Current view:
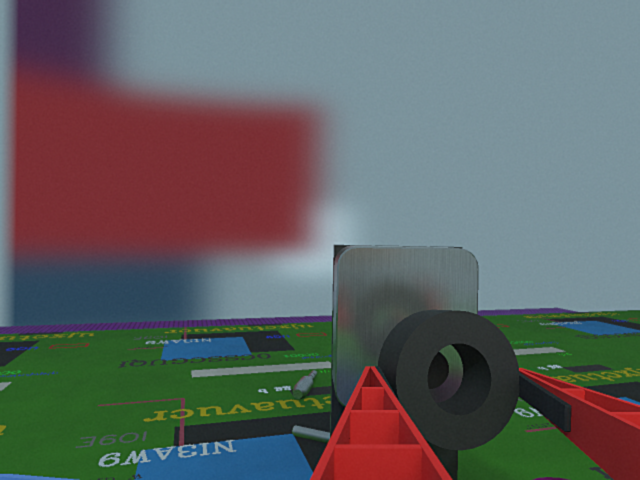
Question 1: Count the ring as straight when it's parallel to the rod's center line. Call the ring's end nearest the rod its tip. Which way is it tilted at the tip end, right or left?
left

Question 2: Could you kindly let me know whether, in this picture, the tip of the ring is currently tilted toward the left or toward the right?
The tip is tilted toward the left.

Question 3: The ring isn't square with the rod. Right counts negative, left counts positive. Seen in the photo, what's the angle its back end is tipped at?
-10°

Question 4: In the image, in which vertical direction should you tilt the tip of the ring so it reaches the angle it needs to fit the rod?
Up

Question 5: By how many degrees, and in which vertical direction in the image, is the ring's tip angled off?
8° down

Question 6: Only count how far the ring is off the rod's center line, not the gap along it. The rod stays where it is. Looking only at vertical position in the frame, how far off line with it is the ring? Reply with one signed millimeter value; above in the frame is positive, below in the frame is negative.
+2 mm

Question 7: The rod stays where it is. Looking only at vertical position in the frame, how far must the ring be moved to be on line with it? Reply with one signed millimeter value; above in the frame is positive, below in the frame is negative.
-2 mm

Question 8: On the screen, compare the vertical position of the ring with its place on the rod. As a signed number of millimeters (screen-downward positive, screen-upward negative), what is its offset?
-2 mm
